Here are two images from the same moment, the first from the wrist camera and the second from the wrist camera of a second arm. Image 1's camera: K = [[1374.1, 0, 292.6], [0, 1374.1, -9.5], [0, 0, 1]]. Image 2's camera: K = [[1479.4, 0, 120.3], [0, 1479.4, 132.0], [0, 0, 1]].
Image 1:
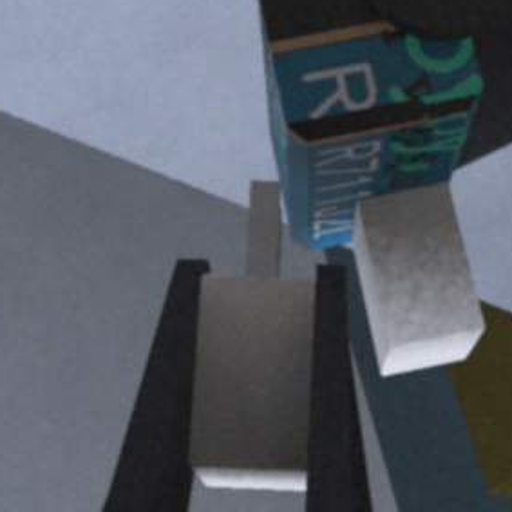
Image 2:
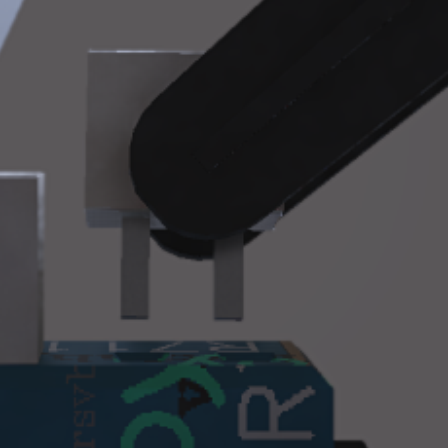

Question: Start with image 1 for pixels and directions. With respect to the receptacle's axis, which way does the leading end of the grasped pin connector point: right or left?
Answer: Right

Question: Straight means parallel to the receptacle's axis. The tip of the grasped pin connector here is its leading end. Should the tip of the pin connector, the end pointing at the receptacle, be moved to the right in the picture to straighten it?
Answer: No

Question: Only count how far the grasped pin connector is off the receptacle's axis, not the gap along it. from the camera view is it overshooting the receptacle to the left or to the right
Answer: to the left

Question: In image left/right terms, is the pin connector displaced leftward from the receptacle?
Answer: Yes

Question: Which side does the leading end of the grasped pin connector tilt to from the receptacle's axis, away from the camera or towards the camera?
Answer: Away

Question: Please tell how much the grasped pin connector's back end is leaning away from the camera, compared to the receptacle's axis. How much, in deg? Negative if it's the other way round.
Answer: -2

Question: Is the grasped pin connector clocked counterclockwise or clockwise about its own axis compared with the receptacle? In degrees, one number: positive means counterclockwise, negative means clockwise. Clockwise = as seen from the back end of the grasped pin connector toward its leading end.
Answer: 0
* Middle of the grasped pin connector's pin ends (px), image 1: [267, 198]
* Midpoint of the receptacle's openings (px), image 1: [410, 152]
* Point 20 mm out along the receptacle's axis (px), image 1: [448, 307]
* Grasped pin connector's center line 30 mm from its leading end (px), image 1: [254, 446]
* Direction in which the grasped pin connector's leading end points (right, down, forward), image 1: [0.04, -0.91, 0.41]
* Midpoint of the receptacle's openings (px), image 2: [195, 357]
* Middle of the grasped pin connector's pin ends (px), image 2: [181, 318]
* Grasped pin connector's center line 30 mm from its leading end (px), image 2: [182, 91]
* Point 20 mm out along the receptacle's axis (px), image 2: [195, 182]
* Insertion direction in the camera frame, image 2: [0.00, 1.00, 0.00]
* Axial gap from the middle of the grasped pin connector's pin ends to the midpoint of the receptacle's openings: 2 mm
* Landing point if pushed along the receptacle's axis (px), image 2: [181, 334]
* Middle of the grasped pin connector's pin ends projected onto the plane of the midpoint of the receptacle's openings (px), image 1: [264, 182]
